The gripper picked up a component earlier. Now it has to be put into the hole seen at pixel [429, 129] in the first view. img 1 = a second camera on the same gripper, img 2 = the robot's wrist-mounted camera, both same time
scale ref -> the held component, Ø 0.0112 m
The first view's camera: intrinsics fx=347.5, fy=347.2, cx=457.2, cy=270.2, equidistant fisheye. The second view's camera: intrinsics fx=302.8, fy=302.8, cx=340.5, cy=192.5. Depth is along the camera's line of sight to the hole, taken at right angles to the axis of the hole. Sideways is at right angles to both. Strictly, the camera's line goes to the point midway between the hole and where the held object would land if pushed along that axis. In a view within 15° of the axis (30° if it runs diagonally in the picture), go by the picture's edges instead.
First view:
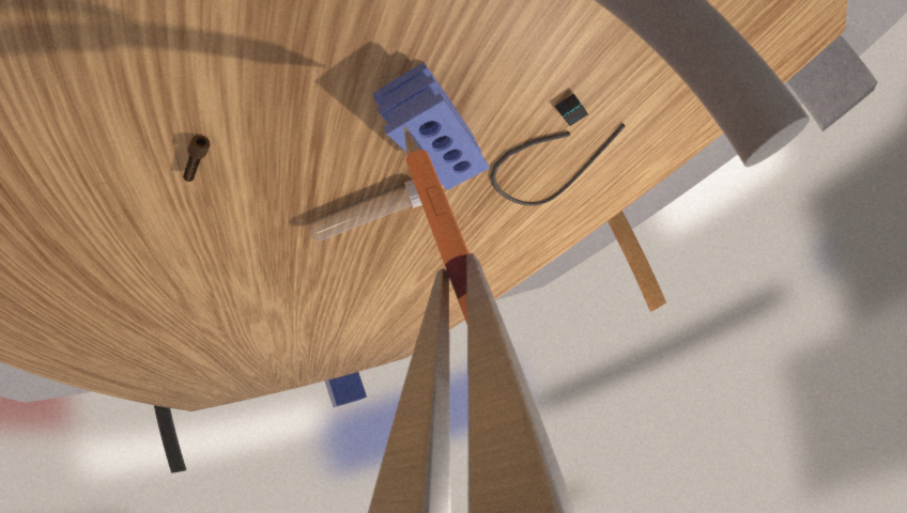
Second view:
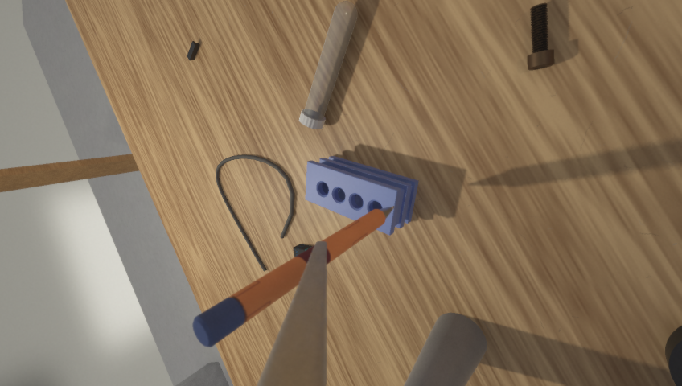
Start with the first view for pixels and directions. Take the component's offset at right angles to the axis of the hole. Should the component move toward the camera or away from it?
away

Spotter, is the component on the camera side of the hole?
Yes

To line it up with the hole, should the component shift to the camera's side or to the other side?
the other side

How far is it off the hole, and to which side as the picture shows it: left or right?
11 mm to the left

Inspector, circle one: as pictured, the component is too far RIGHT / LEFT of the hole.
Left

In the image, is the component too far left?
Yes

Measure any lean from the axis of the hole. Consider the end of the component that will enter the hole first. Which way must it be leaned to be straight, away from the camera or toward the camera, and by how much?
Toward the camera, 3°

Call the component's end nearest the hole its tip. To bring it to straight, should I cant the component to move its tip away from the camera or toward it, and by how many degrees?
Tip toward the camera, 3°

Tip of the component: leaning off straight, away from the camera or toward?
Away
